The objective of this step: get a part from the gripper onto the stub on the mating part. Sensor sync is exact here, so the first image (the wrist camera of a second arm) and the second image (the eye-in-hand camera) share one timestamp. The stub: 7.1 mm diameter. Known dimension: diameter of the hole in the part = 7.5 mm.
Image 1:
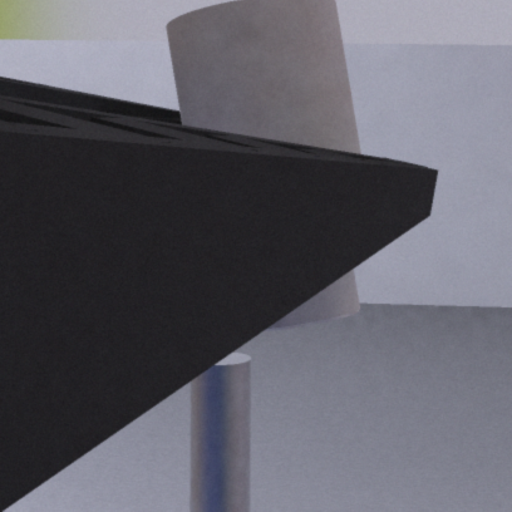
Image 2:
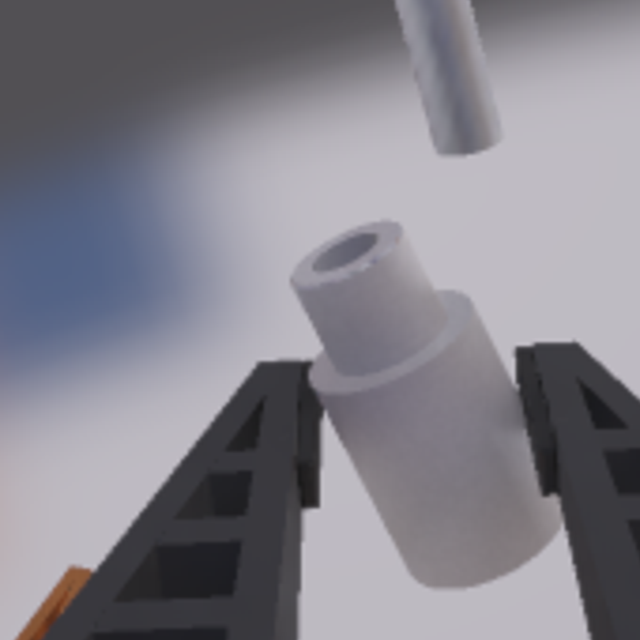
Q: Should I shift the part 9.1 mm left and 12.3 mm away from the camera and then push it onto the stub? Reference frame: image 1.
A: Not yet. Swing the part's rear end 10° right and 6° toward the camera, pivoting on its leading end. Then make that move, and guide it straight on.
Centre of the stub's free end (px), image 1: [220, 358]
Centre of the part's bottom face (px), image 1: [302, 321]
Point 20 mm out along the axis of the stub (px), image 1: [222, 189]
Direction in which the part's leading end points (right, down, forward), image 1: [0.16, 0.99, -0.01]
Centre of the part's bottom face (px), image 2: [345, 252]
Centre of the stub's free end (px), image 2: [469, 143]
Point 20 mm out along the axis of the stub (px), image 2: [515, 321]
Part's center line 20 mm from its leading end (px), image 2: [431, 420]
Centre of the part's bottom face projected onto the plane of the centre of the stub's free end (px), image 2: [328, 190]
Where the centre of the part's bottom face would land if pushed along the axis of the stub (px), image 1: [301, 382]
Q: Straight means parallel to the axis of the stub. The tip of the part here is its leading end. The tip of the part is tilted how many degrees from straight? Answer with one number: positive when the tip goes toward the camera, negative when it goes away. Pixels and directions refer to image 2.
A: -2°
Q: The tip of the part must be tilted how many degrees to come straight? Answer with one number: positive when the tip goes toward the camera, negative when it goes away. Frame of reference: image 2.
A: +2°
